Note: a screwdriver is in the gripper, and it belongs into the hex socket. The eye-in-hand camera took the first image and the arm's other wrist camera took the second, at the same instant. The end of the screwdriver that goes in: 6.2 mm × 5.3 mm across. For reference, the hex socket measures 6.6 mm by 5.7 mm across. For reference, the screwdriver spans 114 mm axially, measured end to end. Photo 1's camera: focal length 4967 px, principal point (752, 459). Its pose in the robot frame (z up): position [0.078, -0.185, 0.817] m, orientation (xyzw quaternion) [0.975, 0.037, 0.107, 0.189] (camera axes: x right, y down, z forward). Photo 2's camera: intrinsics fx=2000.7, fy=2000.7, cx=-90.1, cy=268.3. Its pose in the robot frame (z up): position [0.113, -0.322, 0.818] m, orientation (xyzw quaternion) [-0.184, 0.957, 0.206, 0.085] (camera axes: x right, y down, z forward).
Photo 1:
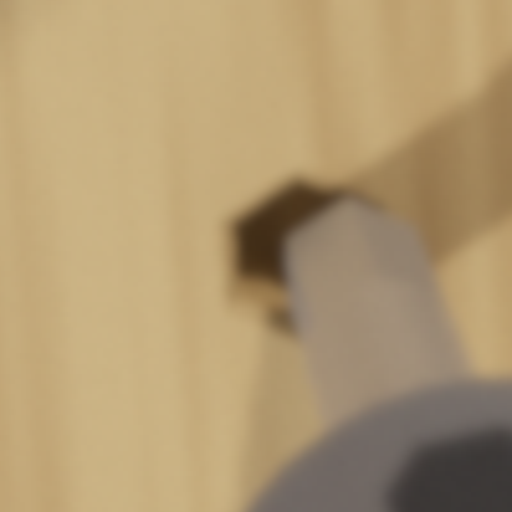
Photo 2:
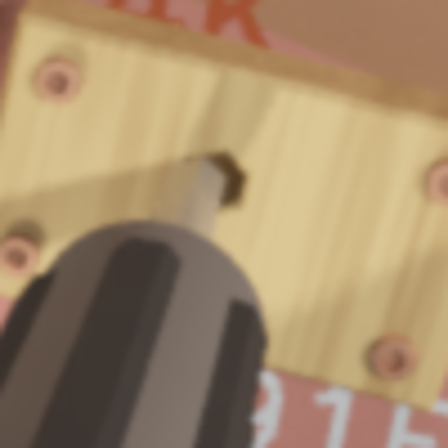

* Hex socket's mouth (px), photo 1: (306, 258)
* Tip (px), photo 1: (352, 265)
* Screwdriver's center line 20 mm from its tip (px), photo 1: (417, 447)
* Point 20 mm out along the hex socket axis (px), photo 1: (367, 439)
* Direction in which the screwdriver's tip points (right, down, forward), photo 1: [-0.20, -0.38, 0.91]
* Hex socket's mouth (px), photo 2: (215, 182)
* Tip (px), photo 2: (197, 183)
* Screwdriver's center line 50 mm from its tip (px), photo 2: (126, 390)
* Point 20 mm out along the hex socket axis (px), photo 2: (192, 252)
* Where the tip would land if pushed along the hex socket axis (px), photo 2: (198, 178)
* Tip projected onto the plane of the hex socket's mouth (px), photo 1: (347, 253)
